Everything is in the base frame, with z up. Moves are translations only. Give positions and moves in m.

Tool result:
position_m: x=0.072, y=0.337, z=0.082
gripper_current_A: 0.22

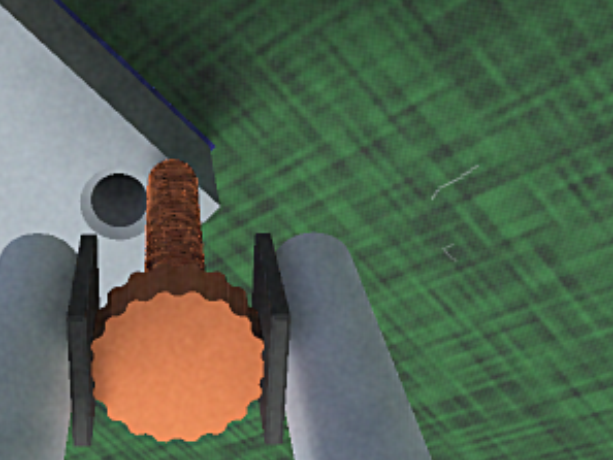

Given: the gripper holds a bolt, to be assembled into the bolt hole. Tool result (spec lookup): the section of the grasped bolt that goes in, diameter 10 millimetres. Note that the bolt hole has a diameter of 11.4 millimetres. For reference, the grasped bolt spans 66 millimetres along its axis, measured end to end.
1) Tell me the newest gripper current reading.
0.22 A
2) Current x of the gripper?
0.072
